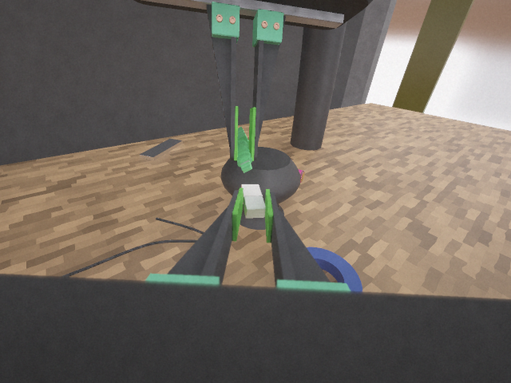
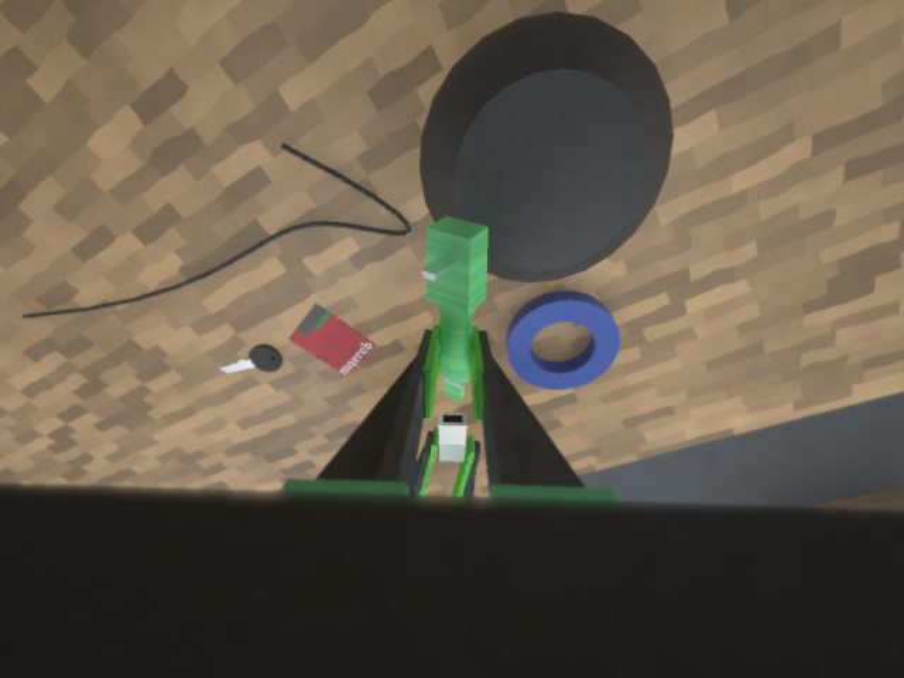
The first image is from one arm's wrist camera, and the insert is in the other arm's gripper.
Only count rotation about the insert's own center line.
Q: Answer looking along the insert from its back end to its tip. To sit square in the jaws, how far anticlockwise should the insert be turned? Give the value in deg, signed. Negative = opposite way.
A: 31
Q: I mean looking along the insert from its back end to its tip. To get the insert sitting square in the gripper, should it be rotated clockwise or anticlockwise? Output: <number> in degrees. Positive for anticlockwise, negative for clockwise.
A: 31
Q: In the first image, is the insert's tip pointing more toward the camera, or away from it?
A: Toward
